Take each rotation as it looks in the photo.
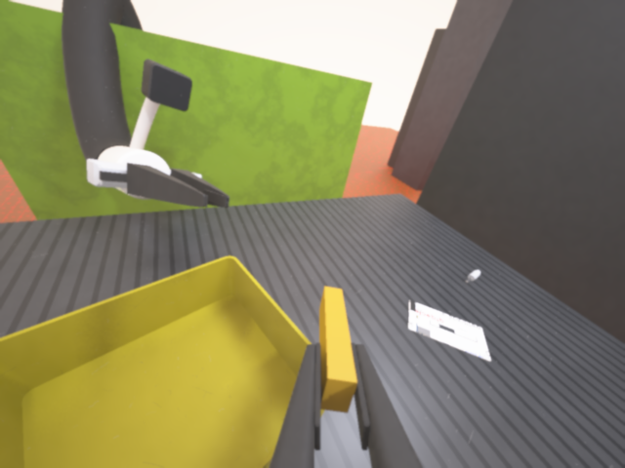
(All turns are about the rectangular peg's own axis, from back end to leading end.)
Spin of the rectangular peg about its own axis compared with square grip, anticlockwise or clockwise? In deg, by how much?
Clockwise, 11°
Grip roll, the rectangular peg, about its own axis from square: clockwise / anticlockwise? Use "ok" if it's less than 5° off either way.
Clockwise
